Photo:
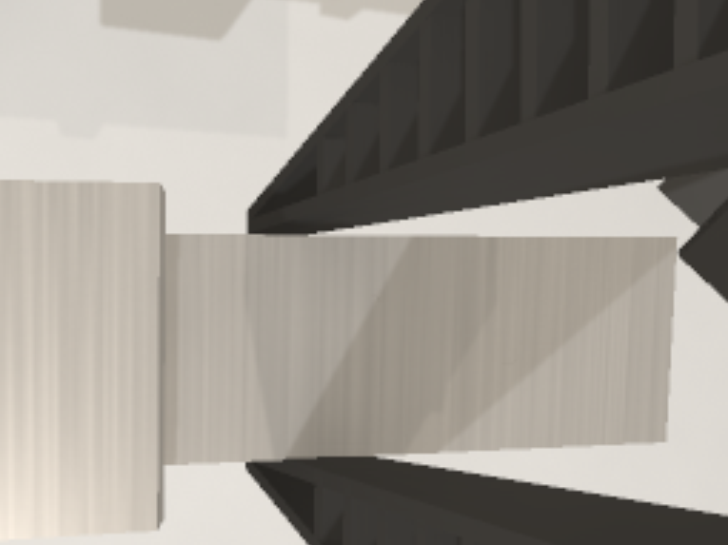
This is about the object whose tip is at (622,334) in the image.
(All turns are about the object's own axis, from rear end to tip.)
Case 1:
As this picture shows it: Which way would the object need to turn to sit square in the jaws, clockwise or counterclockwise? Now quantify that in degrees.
counterclockwise, 5 degrees
